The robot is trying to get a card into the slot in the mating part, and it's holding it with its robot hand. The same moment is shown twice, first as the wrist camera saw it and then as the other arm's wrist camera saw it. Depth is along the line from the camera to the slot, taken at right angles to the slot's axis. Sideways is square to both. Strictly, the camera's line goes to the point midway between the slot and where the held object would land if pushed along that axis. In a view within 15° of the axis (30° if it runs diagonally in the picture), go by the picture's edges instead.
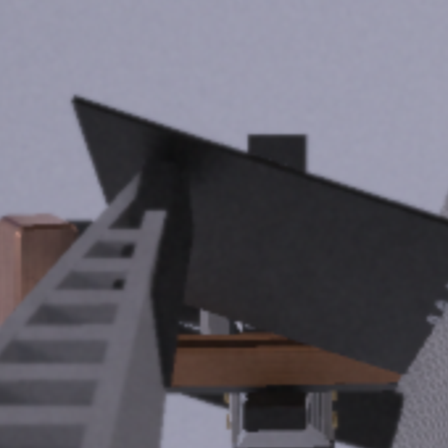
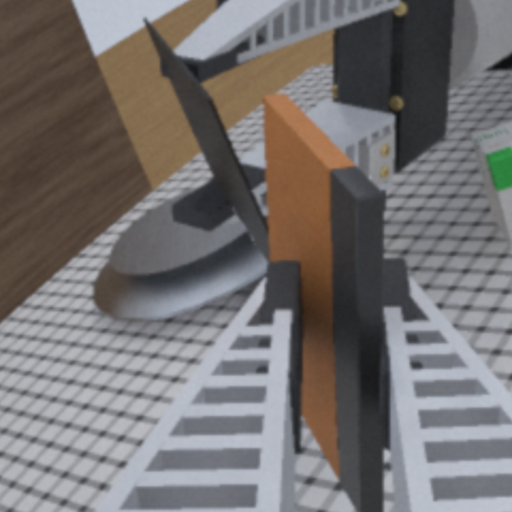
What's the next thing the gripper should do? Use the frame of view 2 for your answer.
Turn the card 19° counterclockwise, as seen from its tail end. Then guide it straight in.
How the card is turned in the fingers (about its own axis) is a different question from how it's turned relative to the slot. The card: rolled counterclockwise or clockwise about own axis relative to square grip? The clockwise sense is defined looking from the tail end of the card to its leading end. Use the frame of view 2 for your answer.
clockwise
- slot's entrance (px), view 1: (270, 343)
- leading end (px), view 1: (270, 330)
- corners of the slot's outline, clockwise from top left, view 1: (139, 340), (402, 336), (402, 344), (139, 348)
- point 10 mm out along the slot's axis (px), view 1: (269, 331)
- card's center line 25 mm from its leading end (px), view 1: (271, 296)
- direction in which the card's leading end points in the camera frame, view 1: [-0.22, 0.32, 0.92]
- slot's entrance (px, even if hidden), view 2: (279, 242)
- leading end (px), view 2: (263, 219)
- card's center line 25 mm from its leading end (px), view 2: (232, 176)
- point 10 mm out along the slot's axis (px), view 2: (264, 220)
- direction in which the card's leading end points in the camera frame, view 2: [0.47, 0.46, -0.75]
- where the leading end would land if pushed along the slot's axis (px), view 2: (279, 243)
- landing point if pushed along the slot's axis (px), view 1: (271, 343)
